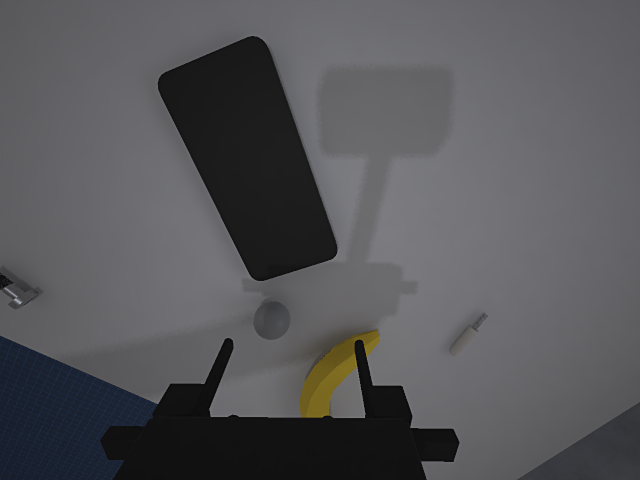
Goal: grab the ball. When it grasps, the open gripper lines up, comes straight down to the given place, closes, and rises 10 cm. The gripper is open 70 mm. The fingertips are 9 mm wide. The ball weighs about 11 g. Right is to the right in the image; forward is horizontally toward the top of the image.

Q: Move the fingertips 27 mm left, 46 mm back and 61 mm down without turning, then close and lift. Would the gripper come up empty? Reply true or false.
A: true

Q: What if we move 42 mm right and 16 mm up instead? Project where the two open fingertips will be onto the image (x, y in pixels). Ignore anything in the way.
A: (305, 366) and (438, 367)

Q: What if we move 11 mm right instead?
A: (253, 343) and (373, 344)

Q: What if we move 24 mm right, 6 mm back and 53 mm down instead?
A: (285, 300) and (375, 301)

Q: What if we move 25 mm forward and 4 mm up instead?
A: (226, 311) and (357, 313)

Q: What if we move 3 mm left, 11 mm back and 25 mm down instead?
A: (242, 329) and (344, 330)

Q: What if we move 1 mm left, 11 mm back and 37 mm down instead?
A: (248, 319) and (345, 320)

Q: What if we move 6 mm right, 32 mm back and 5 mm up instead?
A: (247, 391) and (363, 392)

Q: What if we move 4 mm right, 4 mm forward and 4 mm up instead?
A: (238, 343) and (363, 345)
